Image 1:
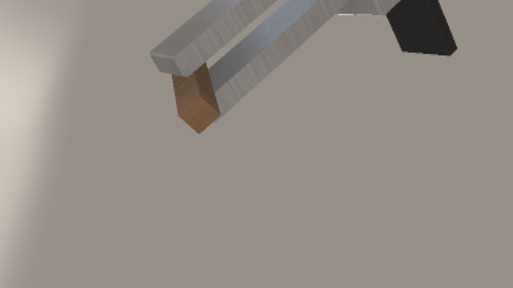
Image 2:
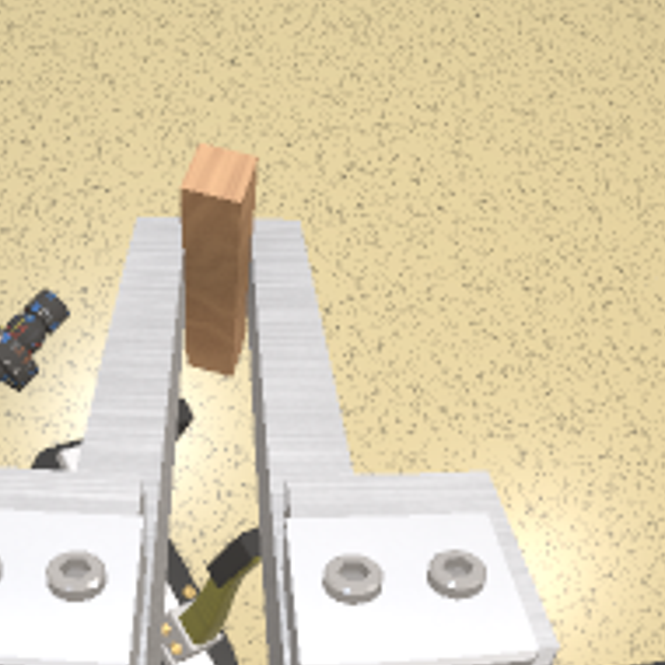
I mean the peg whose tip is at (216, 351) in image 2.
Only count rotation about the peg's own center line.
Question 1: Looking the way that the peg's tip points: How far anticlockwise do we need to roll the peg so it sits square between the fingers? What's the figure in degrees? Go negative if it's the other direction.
+16.0
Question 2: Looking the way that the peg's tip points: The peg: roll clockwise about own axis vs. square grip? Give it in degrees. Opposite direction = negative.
+16.0
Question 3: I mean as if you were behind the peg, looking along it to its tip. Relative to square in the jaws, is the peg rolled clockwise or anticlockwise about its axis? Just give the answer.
Clockwise
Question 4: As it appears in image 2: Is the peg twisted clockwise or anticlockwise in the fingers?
Clockwise
